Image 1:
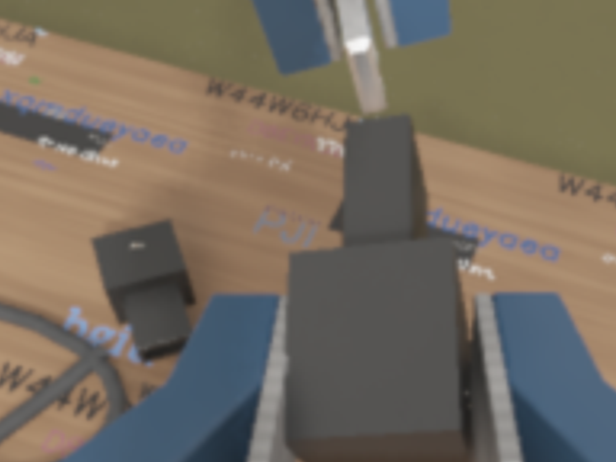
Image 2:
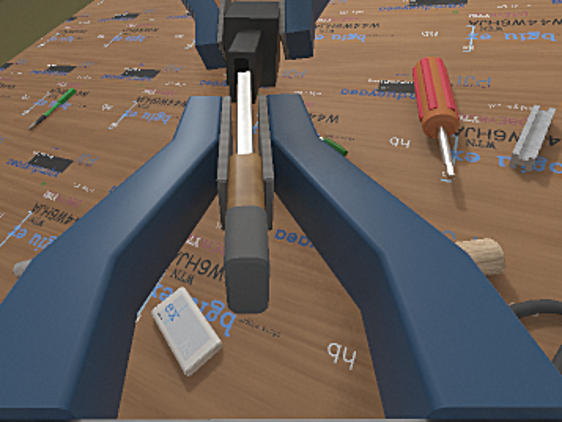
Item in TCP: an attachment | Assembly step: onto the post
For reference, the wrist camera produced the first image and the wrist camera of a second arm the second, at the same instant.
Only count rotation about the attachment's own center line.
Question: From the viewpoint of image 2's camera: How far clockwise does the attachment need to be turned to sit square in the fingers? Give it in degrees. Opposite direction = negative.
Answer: -10
